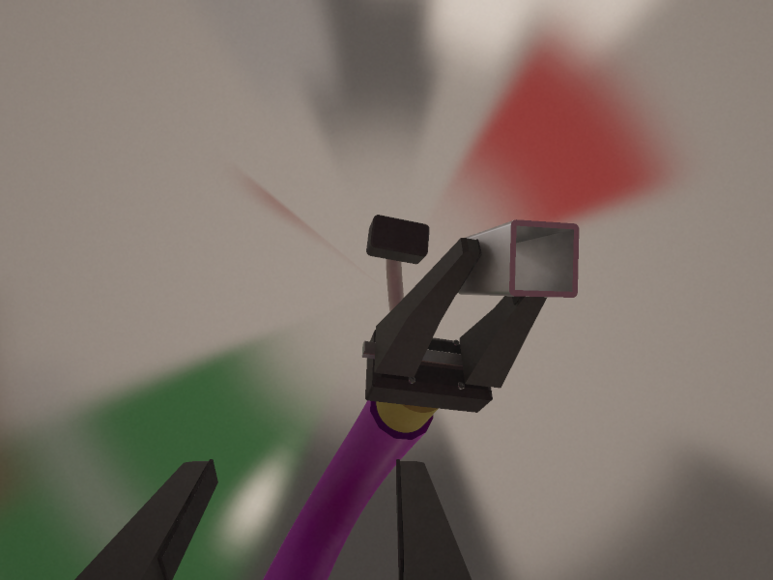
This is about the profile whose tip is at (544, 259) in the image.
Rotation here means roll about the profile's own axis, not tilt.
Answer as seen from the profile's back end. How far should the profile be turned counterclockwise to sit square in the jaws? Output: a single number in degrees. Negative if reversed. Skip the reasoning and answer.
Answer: 7.5
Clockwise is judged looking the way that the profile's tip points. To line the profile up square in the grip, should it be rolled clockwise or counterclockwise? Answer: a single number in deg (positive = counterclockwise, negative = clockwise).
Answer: 7.5
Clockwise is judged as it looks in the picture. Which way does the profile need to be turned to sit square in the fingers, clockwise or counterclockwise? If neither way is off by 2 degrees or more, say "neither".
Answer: clockwise
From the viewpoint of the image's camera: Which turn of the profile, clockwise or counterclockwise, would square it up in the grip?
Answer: clockwise
